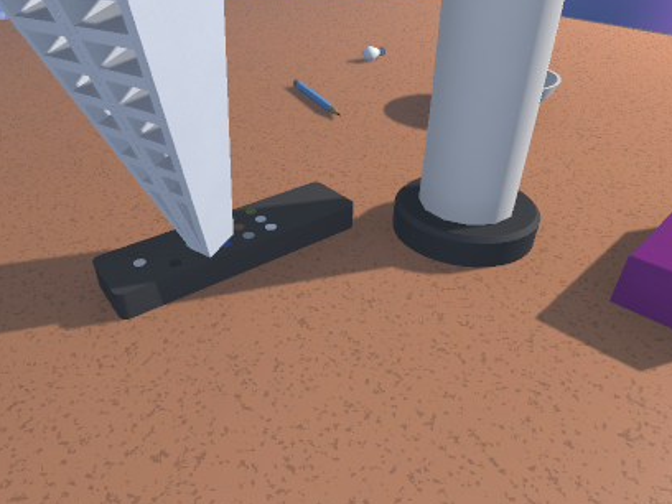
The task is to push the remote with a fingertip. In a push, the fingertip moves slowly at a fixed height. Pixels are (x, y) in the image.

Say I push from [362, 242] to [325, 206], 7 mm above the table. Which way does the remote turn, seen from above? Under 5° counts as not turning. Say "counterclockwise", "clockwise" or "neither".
counterclockwise
